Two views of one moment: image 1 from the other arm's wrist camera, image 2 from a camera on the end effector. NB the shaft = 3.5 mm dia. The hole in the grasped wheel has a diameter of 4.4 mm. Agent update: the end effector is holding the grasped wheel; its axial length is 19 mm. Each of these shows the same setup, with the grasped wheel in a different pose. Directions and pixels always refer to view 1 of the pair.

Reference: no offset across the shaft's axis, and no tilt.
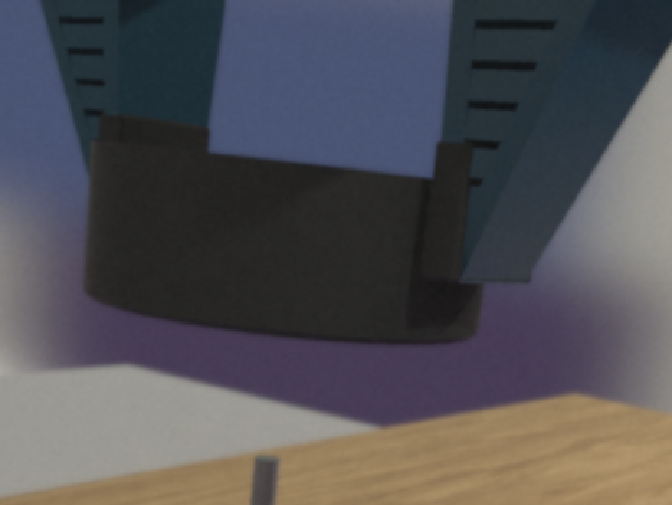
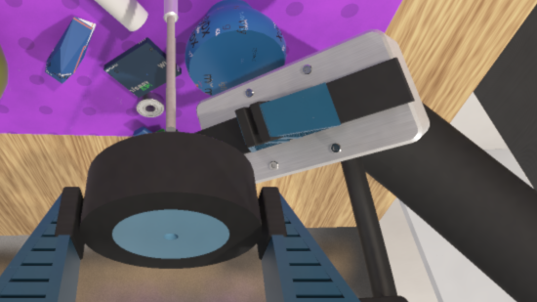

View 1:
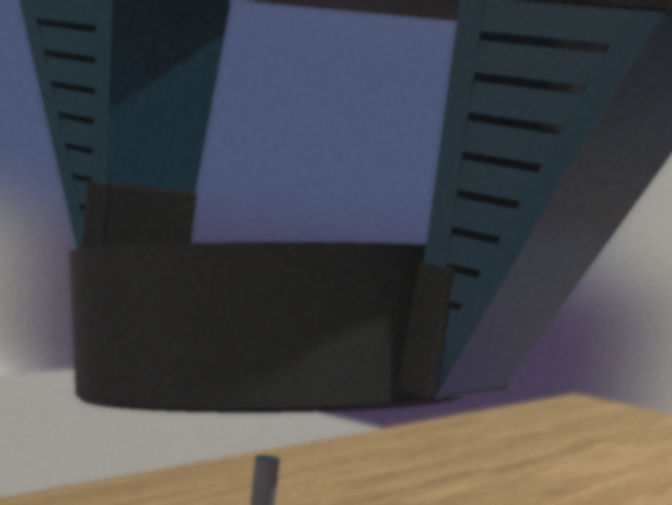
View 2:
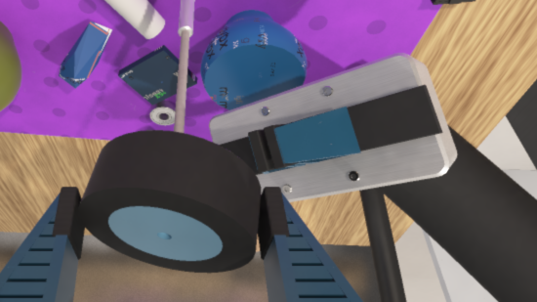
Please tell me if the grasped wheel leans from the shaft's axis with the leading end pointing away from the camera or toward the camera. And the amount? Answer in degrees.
Toward, 5.7 degrees
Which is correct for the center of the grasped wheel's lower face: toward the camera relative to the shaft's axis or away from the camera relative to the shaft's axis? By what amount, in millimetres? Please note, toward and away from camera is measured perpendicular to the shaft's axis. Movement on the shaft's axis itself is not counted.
Toward, 1 mm
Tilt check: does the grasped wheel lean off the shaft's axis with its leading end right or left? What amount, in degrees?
Right, 6.6 degrees
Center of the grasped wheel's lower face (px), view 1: (272, 395)
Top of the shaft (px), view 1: (267, 458)
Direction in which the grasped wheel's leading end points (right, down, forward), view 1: [0.01, 0.98, 0.18]
